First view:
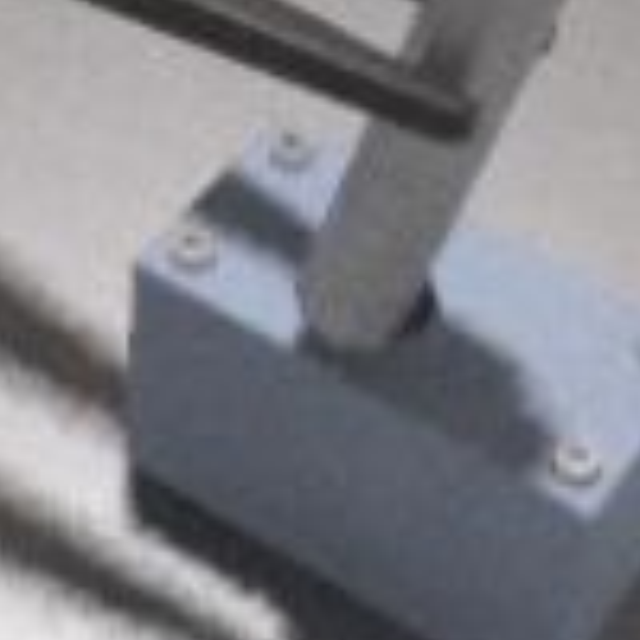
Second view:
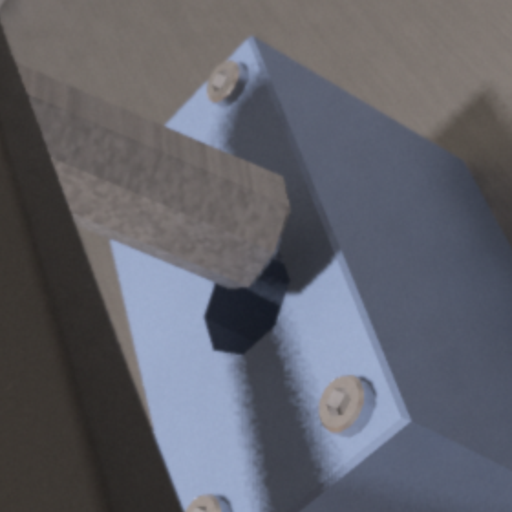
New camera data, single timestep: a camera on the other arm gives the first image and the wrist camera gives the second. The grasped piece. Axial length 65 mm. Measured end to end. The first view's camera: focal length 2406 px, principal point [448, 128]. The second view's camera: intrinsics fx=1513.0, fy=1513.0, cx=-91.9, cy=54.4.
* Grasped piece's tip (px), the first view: [346, 309]
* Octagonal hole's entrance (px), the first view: [383, 297]
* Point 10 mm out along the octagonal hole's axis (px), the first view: [391, 243]
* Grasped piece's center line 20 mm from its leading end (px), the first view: [401, 193]
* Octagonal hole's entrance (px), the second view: [245, 299]
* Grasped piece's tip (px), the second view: [260, 234]
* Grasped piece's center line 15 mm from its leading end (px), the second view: [141, 184]
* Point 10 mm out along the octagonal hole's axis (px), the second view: [180, 266]
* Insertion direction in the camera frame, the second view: [0.83, 0.44, 0.36]
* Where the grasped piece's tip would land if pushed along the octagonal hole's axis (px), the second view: [296, 254]
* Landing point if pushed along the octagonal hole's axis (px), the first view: [343, 339]
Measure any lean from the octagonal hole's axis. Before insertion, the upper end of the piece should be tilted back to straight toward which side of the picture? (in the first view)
Left
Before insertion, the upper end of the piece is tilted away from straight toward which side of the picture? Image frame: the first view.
Right
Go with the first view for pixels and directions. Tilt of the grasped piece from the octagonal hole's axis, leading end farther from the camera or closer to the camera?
Closer
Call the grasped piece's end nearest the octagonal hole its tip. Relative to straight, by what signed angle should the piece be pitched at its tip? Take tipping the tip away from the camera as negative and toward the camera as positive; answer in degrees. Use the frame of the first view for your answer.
-5°
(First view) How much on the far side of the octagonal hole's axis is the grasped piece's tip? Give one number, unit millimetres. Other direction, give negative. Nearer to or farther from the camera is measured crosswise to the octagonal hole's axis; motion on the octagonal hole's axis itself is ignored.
-7.5
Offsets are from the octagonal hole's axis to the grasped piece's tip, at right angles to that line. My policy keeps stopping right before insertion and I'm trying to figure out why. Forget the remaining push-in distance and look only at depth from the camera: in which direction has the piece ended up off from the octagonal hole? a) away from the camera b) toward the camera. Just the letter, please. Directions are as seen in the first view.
b
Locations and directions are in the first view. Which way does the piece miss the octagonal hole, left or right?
left
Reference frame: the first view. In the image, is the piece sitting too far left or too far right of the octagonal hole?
Left
